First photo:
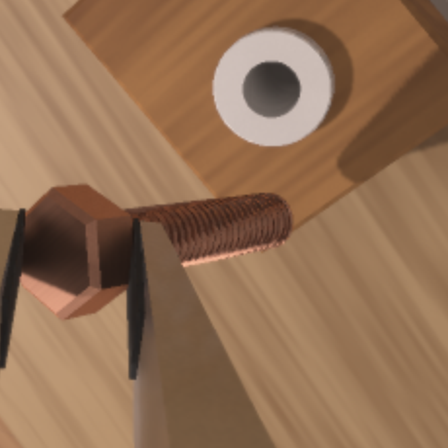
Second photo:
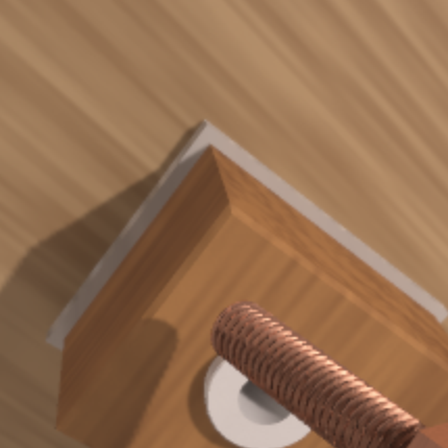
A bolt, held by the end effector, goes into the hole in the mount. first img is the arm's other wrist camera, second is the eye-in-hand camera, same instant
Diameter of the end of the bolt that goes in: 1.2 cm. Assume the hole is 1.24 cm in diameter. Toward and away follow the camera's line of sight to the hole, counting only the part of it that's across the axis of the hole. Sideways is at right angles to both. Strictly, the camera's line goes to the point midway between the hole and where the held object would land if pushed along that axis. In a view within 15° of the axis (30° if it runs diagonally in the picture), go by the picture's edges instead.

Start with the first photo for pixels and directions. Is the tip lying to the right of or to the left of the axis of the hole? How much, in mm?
right, 12.8 mm
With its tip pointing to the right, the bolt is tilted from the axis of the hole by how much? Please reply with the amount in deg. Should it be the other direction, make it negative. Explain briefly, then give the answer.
Tip at [270, 220]
50 mm back along its center line: [102, 246]
If it were straight, that would be at [223, 326]
The difference has a component of 145.5 px to the left
At about 6.16 px/mm, that's 145.5 / 6.16 = 23.6 mm
Its back end leans asin(23.6 / 50) = 28° that way, so its tip points to the right
=> 28
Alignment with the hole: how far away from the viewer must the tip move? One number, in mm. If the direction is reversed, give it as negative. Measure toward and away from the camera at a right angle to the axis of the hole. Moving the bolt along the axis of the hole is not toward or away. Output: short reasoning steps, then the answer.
The first photo: tip at [270, 220], hole at [271, 89]
The second photo: tip at [236, 329], hole at [267, 399]
Let g be the gap along the axis, d the offset away from the first photo's camera, and s the offset to the right in the first photo
s ≈ 12.8 mm
In the first photo it looks 22.0 mm out along the axis: 0.25 g + 0.96 d - 0.12 s = 22.0
In the second photo it looks -13.8 mm out along the axis: 0.48 g - 0.78 d - 0.4 s = -13.8
Solving: g = 15.3 mm, d = 20.5 mm
=> -20.5
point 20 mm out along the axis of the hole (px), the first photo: [256, 111]
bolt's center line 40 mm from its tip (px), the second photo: [377, 435]
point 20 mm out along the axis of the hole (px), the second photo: [281, 447]
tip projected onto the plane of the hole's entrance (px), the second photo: [228, 296]
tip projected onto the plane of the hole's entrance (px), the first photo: [280, 196]
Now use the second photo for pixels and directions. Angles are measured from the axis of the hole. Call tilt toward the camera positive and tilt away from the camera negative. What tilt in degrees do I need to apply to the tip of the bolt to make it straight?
-12°
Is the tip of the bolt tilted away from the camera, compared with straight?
No
